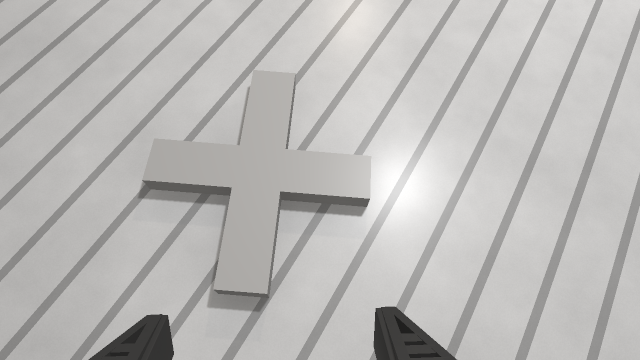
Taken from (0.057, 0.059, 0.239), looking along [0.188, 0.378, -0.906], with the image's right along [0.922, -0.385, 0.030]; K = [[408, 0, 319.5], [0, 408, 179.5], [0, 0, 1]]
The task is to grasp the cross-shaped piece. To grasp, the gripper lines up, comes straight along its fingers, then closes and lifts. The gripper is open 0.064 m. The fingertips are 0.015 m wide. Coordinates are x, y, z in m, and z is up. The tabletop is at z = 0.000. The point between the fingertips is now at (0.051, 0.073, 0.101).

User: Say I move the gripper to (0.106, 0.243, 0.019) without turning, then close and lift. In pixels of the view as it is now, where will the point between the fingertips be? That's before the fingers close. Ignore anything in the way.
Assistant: (272, 64)

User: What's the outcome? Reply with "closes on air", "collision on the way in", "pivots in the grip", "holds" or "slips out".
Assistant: slips out

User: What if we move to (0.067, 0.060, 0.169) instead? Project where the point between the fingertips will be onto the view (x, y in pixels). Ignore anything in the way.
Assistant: (364, 334)

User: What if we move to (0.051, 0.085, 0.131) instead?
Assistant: (250, 276)

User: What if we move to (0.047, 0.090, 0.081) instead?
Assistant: (250, 296)
